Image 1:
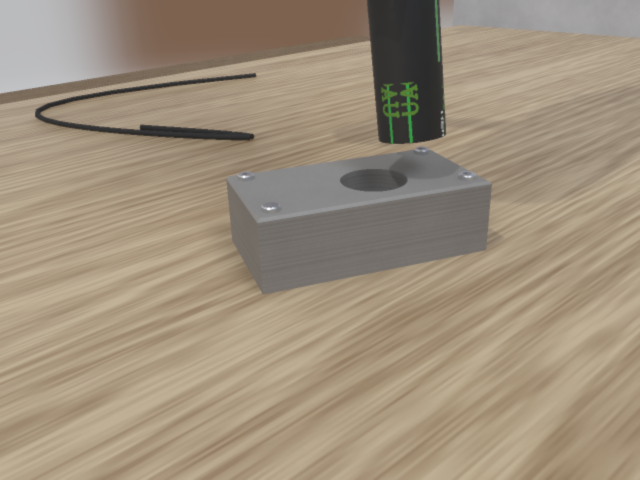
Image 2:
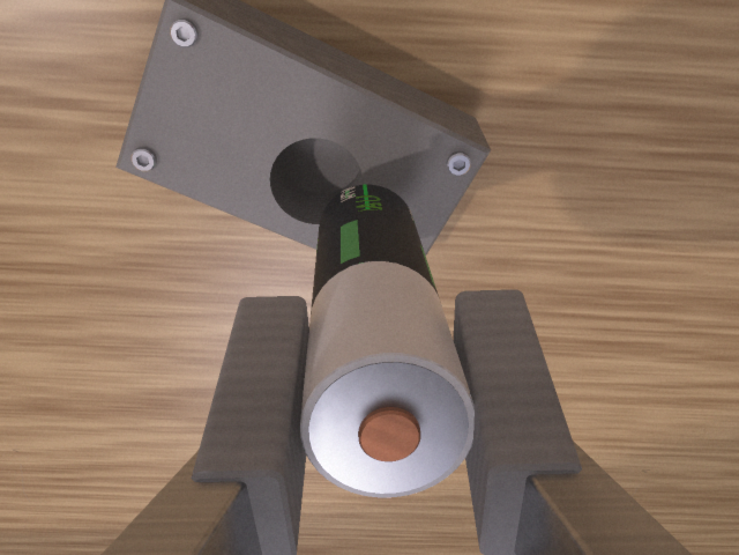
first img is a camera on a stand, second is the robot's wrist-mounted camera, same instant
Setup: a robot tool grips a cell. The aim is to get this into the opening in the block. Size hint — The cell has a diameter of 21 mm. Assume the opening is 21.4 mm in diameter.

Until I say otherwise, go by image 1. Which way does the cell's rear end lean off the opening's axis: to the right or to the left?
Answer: left

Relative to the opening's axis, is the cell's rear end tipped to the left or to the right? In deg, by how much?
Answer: 5° left

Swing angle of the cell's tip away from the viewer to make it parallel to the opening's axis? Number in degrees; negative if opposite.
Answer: 6

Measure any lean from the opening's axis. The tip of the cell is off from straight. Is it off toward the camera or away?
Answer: toward

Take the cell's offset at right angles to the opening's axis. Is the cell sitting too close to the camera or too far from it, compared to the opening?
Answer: Too far

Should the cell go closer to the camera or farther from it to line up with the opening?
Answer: Closer

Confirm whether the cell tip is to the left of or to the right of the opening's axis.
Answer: right

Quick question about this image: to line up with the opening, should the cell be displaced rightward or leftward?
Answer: It should be displaced leftward.
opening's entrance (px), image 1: (373, 179)
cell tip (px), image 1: (412, 138)
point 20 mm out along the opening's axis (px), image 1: (374, 117)
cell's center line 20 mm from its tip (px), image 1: (407, 72)
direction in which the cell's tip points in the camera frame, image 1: [0.12, 0.94, 0.31]
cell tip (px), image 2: (366, 230)
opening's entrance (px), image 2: (316, 182)
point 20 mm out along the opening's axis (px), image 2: (310, 223)
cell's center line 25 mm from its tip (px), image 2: (371, 276)
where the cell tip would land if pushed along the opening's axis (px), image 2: (366, 206)
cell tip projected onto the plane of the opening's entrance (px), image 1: (411, 174)

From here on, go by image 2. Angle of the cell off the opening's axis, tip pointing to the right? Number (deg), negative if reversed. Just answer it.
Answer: -1

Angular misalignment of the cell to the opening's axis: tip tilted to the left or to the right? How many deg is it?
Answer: 1° left

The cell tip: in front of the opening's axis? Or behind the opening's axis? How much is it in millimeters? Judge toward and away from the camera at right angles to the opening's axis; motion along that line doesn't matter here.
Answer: 5.2 mm behind

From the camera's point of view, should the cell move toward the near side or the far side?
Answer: Toward the near side.
